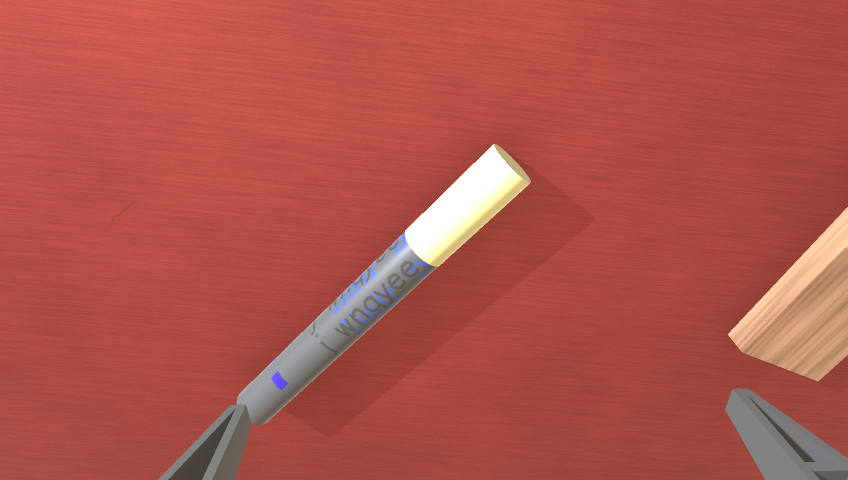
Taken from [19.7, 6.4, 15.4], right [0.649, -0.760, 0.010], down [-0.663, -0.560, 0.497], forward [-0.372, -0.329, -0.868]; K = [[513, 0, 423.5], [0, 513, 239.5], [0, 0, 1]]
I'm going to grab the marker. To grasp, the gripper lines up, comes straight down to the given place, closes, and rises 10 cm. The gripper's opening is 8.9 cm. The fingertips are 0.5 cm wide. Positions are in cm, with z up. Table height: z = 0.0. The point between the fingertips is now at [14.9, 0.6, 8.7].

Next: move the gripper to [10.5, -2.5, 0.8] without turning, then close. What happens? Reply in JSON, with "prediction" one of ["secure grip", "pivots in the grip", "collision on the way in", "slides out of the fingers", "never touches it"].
{"prediction": "collision on the way in"}

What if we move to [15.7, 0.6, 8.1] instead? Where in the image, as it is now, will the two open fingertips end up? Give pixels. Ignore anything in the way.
[281, 364] and [750, 349]
